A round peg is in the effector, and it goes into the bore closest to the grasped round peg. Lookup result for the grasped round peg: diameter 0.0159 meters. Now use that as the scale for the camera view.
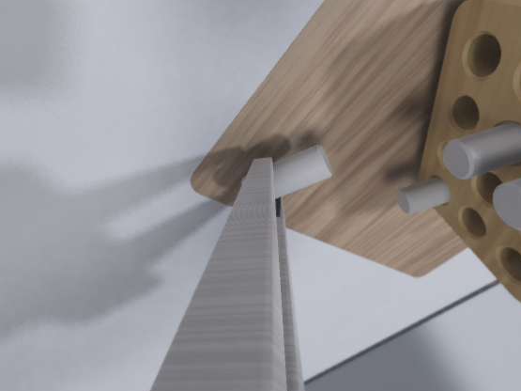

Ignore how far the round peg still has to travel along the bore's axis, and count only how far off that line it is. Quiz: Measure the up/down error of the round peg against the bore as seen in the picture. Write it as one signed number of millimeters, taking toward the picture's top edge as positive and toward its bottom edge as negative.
-2.3 mm

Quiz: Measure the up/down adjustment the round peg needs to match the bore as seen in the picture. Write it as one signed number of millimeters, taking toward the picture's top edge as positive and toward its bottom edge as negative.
+2.3 mm

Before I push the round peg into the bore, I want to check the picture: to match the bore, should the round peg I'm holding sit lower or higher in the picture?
higher

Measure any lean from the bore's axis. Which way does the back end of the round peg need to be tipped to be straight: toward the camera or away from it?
The back end needs to be tipped toward the camera.

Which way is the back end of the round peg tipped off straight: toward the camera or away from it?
The back end is tipped away from the camera.

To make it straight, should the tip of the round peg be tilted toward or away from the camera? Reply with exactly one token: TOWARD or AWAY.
AWAY

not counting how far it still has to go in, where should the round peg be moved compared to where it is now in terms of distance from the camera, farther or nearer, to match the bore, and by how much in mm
nearer, 2.2 mm

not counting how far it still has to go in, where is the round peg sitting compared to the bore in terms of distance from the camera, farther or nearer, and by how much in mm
farther, 2.2 mm

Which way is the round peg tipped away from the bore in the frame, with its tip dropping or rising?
rising
